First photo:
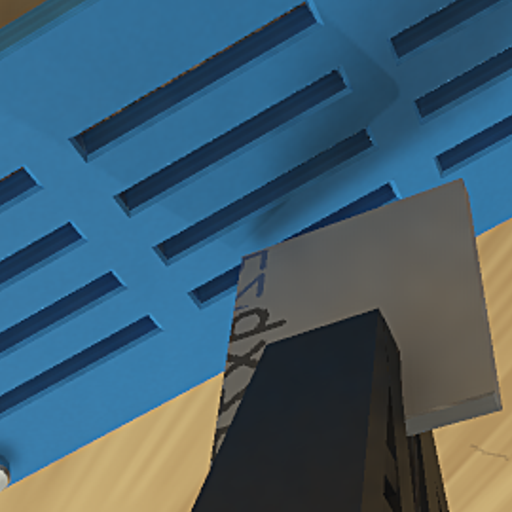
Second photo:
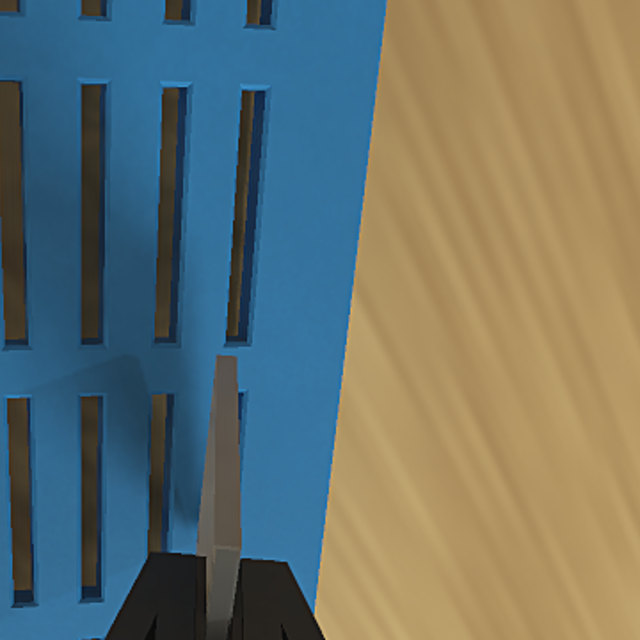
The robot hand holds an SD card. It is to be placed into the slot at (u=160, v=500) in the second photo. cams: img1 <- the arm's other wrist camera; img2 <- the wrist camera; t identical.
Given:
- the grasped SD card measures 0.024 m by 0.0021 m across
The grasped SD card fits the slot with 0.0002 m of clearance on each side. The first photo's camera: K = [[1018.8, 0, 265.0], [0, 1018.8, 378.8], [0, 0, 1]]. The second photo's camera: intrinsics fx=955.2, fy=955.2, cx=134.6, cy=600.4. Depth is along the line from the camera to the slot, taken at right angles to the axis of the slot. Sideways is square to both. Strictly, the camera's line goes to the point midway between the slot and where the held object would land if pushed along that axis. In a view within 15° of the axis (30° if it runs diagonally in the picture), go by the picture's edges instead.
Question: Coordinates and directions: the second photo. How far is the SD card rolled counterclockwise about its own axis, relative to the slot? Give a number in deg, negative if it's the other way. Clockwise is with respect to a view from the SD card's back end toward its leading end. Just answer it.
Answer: 0

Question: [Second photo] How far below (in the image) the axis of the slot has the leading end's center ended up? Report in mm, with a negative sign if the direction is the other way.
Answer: -6.4

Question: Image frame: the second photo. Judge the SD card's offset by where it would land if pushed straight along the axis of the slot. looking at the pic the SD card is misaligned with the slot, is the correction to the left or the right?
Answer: to the left

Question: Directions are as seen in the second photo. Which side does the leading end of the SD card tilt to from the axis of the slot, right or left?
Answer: Right

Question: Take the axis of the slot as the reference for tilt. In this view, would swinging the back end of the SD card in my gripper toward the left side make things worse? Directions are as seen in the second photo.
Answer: Yes

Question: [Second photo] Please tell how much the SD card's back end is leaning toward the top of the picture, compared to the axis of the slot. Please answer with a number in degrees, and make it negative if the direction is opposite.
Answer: -15
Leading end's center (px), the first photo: (351, 225)
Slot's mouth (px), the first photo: (265, 198)
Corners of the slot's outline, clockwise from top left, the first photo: (157, 247), (366, 130), (374, 147), (168, 262)
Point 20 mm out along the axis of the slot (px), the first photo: (326, 331)
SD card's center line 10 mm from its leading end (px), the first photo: (351, 282)
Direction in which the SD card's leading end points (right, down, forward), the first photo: [0.07, -0.65, 0.76]
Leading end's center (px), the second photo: (215, 456)
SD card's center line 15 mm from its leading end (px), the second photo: (214, 538)
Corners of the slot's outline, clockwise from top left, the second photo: (153, 395), (175, 394), (166, 594), (146, 596)
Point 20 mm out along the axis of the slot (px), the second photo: (206, 570)
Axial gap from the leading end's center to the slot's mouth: 4.6 mm
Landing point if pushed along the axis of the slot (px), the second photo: (204, 444)
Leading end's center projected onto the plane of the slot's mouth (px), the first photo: (337, 198)

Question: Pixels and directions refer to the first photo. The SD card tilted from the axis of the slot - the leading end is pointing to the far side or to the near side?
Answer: Far side

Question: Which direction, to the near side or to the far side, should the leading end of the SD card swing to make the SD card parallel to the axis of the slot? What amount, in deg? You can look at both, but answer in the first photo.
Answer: 15 deg to the near side
